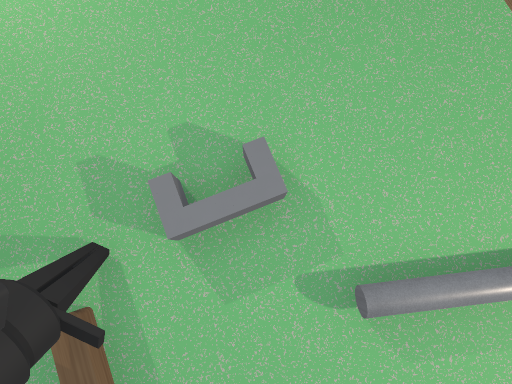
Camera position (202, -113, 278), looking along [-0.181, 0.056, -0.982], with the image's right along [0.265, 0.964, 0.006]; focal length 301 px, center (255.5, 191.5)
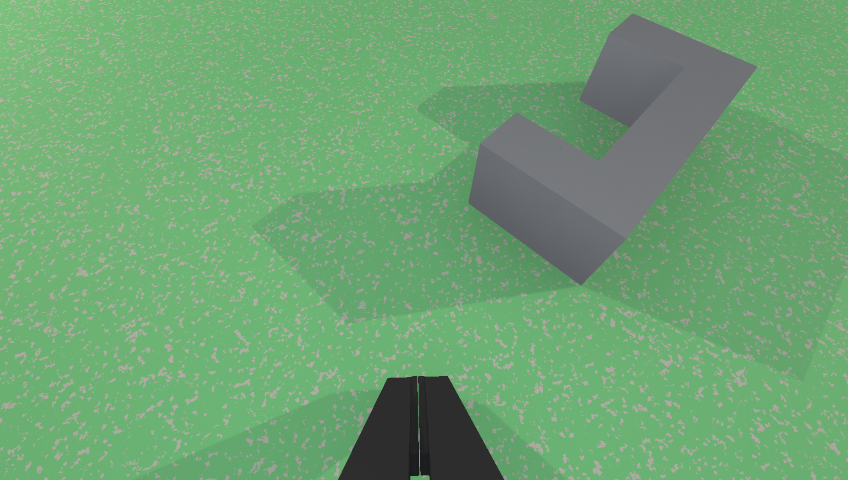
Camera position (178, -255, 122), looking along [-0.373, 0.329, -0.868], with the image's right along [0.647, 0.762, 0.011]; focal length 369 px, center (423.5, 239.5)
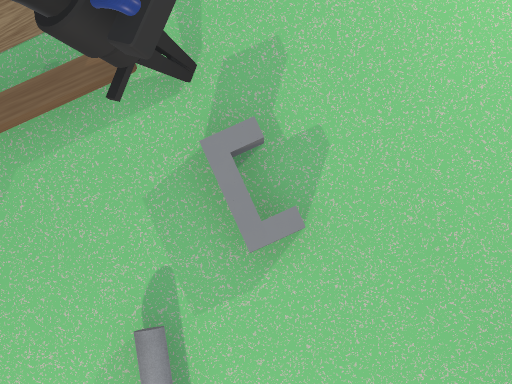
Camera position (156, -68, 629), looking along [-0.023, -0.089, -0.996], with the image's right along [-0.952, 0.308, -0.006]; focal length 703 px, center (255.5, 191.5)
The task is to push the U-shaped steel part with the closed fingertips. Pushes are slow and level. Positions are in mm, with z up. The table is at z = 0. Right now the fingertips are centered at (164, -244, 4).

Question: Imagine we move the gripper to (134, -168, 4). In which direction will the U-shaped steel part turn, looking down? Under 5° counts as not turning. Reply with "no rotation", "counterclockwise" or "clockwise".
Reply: clockwise

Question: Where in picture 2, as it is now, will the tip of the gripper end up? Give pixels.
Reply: (515, 191)
